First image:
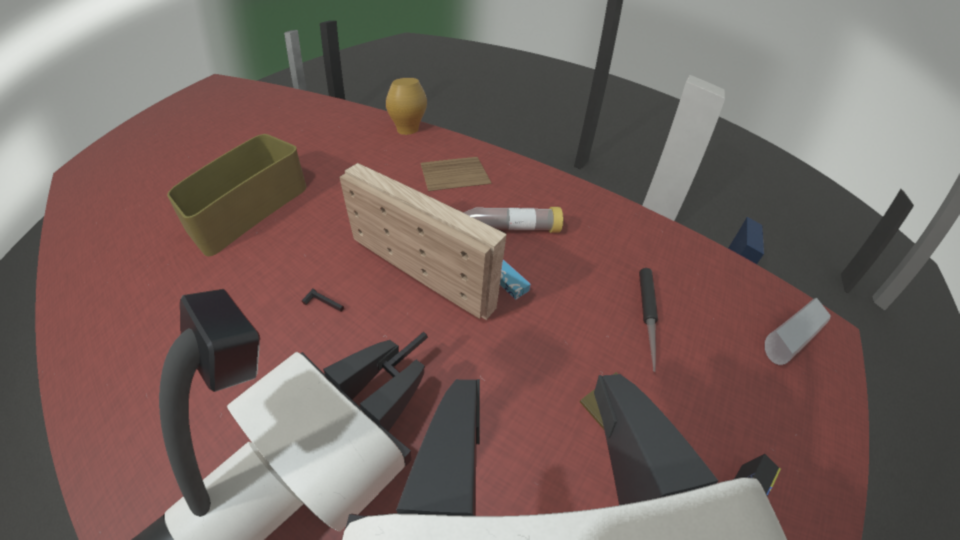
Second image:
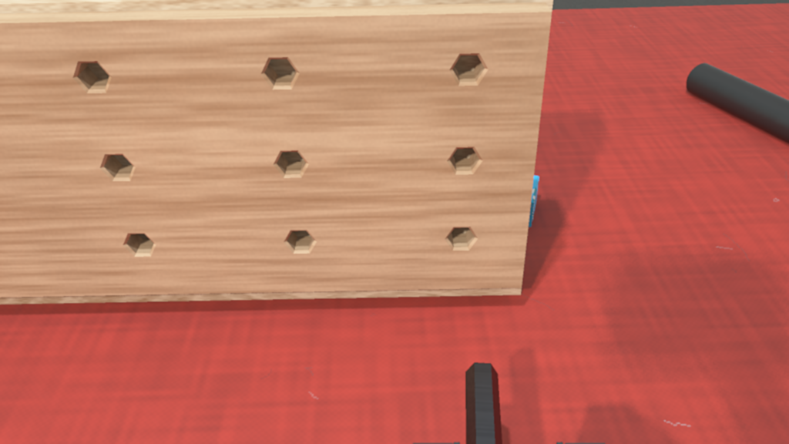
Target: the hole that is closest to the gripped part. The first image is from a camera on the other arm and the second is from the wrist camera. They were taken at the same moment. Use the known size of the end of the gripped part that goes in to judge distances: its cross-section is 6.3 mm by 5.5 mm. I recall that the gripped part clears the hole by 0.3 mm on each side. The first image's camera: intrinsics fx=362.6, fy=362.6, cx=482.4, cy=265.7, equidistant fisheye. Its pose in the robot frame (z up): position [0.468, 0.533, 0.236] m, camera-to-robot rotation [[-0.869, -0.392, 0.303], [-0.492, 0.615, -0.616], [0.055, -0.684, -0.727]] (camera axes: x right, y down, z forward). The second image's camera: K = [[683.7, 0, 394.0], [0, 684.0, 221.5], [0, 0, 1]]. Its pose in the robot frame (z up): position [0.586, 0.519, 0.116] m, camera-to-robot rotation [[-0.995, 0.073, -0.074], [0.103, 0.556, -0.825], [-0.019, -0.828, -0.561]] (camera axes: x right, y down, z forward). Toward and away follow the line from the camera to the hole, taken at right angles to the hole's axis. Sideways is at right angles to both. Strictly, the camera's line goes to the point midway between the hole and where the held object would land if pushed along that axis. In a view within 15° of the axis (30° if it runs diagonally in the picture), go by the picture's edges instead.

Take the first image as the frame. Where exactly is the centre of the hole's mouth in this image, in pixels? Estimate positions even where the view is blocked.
(463, 296)
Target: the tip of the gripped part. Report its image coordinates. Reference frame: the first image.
(425, 334)
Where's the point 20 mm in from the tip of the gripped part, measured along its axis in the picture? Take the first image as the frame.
(405, 352)
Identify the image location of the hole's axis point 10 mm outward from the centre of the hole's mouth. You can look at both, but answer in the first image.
(455, 304)
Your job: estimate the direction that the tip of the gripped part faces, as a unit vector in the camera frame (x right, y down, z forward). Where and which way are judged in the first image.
[0.64, -0.53, 0.56]
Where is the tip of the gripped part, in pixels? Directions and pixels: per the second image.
(481, 371)
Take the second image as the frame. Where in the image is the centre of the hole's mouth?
(461, 238)
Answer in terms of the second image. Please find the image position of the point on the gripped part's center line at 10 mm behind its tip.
(483, 411)
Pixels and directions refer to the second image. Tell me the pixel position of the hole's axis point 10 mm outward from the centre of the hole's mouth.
(465, 263)
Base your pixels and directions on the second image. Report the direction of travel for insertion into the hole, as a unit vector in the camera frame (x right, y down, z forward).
[-0.01, -0.56, 0.83]
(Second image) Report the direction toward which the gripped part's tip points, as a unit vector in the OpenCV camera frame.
[0.08, -0.55, 0.83]
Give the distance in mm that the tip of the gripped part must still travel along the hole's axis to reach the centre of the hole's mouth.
44.8 mm
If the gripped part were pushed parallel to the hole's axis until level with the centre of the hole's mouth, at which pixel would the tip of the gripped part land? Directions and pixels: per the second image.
(461, 238)
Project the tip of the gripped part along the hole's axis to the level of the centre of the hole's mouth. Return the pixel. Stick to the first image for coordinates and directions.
(463, 295)
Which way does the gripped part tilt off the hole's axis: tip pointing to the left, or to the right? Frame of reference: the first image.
Right
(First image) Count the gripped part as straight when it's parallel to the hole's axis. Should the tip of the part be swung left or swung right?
It should be swung left.
